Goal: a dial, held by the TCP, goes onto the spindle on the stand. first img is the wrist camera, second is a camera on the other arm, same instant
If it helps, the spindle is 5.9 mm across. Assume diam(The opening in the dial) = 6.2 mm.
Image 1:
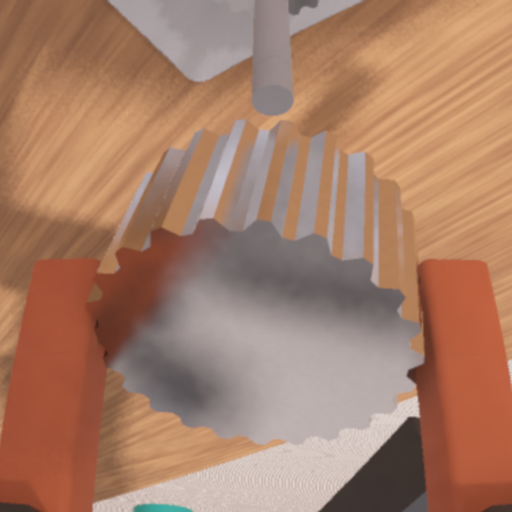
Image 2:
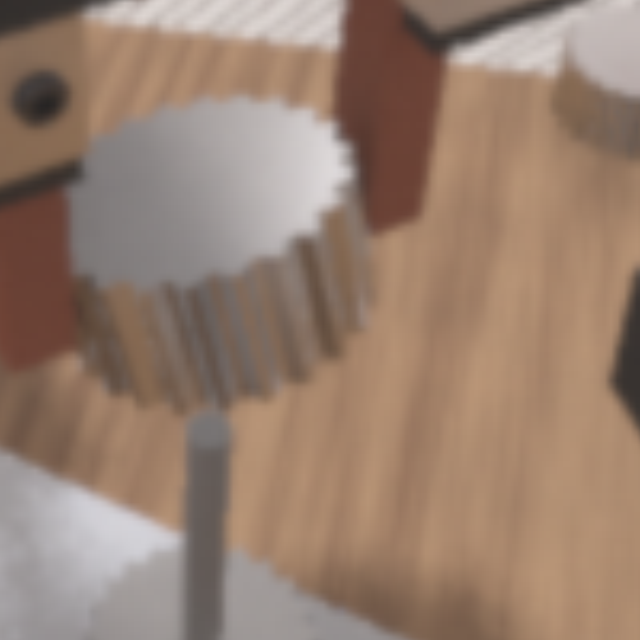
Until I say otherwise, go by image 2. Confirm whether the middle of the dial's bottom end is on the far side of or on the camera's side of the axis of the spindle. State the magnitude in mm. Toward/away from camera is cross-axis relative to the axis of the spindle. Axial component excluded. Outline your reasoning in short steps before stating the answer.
Image 2: leading end at (220, 306), spindle at (209, 429)
Image 1: leading end at (271, 246), spindle at (272, 100)
Let g be the gap along the axis, d the offset away from image 2's camera, and s the offset to the right in image 2
s ≈ 0.8 mm
In image 2 it looks 13.5 mm out along the axis: 0.62 g + 0.79 d = 13.5
In image 1 it looks 17.0 mm out along the axis: 0.64 g - 0.65 d + 0.41 s = 17.0
Solving: g = 24.2 mm, d = -1.9 mm
Answer: camera's side, 1.9 mm
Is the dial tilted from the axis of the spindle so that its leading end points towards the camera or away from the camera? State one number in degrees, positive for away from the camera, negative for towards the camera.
-7
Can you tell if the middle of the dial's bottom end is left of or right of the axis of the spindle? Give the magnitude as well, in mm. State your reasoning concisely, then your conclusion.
Leading end at (220, 306), spindle at (209, 429)
Gap along the axis ≈ 24.2 mm
Pushed straight on, it lands at (215, 441)
Its miss has a component of 6.4 px right
Scale that way ≈ 8.28 px/mm
Offset = 6.4 / 8.28 = 0.8 mm
Answer: right, 0.8 mm
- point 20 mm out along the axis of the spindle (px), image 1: (274, 208)
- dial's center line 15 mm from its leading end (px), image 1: (252, 343)
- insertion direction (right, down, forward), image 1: [0.00, -0.88, 0.47]
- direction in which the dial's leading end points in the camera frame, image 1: [0.14, -0.74, 0.66]
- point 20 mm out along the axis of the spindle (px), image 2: (212, 319)
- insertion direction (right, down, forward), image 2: [0.07, 0.72, 0.69]
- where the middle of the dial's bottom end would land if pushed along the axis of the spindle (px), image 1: (270, 111)
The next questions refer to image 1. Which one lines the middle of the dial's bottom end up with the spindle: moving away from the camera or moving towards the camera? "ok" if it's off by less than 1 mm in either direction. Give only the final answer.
towards
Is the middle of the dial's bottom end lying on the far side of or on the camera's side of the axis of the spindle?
far side
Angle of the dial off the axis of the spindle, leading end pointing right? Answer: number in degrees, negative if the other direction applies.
8
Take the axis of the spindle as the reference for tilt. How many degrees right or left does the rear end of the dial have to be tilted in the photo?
8° right.
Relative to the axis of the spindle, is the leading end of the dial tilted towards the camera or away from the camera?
away
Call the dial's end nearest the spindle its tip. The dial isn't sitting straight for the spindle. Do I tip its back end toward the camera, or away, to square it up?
Away
